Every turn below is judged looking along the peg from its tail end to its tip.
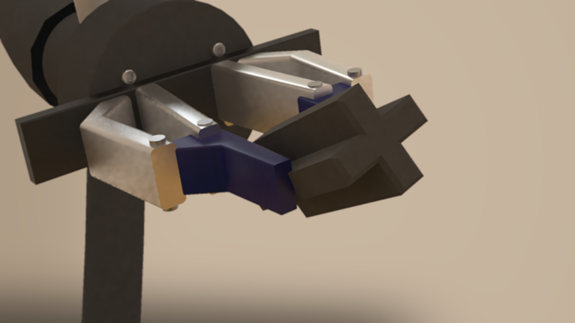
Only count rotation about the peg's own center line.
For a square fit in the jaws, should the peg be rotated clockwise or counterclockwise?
Counterclockwise
